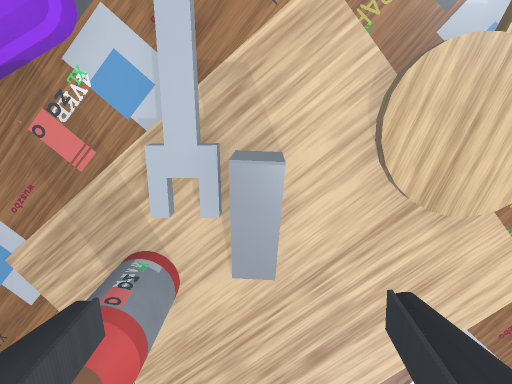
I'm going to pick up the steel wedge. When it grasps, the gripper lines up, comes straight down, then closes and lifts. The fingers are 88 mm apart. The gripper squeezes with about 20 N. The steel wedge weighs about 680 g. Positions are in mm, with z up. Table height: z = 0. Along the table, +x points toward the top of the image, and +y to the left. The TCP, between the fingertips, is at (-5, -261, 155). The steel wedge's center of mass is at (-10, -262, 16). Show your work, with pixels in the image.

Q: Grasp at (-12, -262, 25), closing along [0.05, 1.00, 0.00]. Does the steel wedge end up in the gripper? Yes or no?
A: Open fingertips: (191, 206) and (319, 213)
Their height above the table: 25 mm
Way in: clear.
The fingers overlap it by 10 mm from their tips.
Width at the pads: 33 mm
Once gripped, the pads press on it head-on.
Weight: about 680 g
Center of mass: (256, 204), 1 mm horizontally from the middle of where it's gripped
The pads can hold that.
Answer: Yes
